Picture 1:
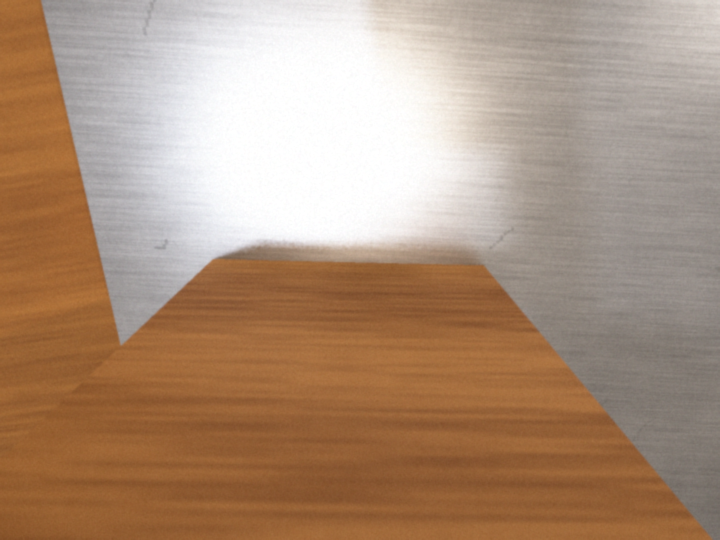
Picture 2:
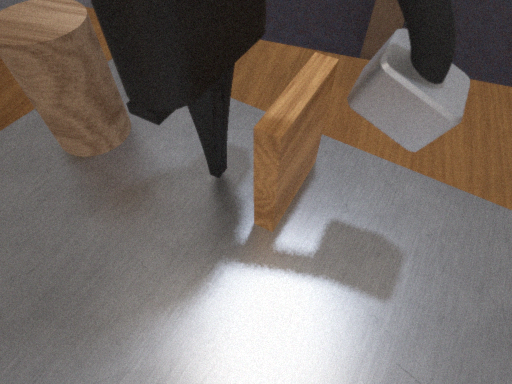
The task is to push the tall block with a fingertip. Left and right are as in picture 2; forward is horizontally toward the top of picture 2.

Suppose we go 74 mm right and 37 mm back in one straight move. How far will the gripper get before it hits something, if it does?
About 29 mm
